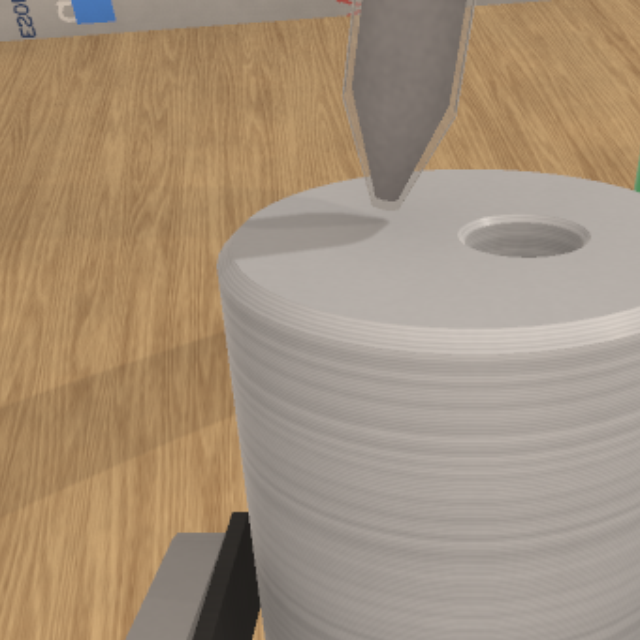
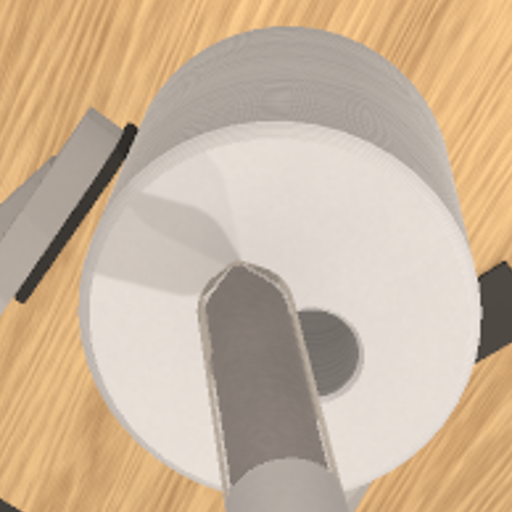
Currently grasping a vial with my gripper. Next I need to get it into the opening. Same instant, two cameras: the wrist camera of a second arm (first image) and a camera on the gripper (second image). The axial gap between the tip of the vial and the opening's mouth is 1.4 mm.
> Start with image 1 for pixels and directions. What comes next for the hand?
Swing the vial's tail end 10 degrees left, pivoting on its tip. Shift the vial 12 mm right and 4 mm towards the camera. Then guide it straight in.
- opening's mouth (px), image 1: (524, 234)
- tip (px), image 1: (385, 206)
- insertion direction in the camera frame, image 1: [0.00, 0.86, 0.51]
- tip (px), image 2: (238, 270)
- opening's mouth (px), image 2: (311, 356)
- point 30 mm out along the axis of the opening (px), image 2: (307, 489)
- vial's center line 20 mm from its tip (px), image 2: (257, 366)
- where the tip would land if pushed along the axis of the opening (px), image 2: (238, 266)
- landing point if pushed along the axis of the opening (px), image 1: (386, 221)
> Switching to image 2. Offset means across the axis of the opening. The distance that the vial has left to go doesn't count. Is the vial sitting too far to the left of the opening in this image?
Yes
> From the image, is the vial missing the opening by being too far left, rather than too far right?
Yes
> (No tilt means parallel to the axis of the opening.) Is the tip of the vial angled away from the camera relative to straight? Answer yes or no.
no
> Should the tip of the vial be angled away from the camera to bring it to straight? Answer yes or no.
yes
